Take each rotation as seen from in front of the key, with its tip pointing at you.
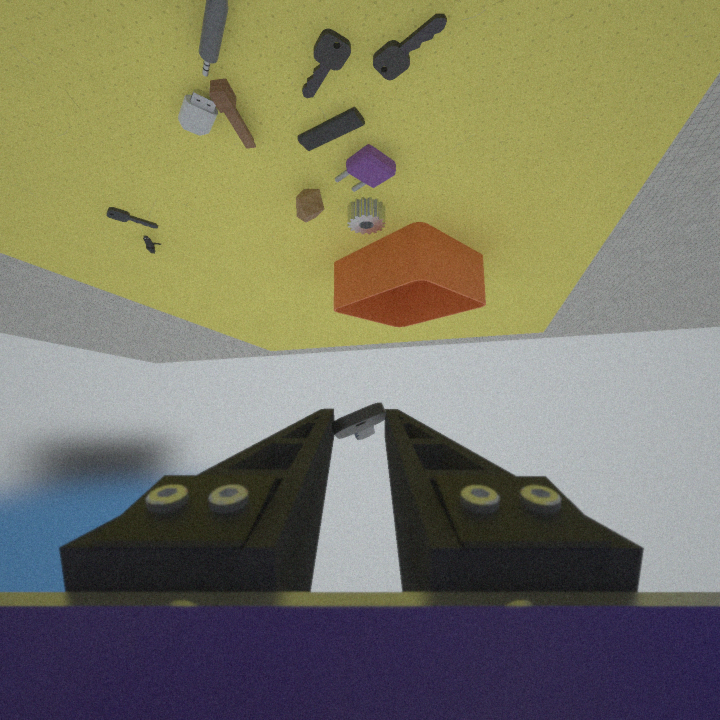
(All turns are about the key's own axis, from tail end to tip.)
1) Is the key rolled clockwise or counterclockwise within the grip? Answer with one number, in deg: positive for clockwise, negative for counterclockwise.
23
